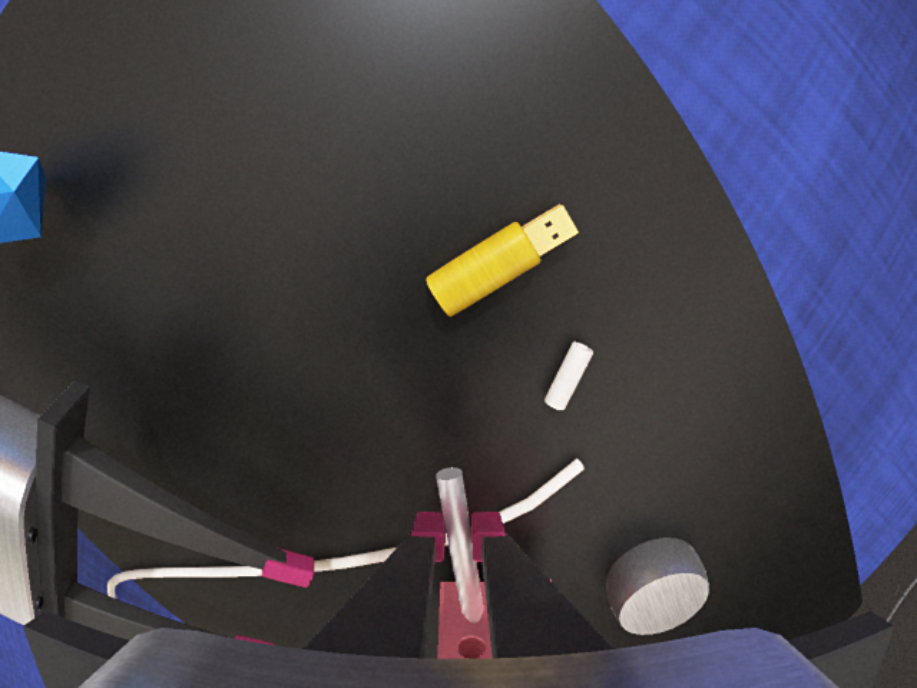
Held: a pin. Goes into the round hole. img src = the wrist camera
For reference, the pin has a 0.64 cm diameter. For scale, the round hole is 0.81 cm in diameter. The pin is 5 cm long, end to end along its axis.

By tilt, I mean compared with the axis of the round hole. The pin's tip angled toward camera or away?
toward
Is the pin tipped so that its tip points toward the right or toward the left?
Its tip points toward the right.
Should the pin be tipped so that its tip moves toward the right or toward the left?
Its tip should move toward the left.
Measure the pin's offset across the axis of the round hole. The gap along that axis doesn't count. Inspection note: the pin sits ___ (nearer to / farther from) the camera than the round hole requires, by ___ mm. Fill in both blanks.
Farther from, 3.5 mm
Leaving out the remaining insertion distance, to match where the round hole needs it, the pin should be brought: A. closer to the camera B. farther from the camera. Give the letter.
A
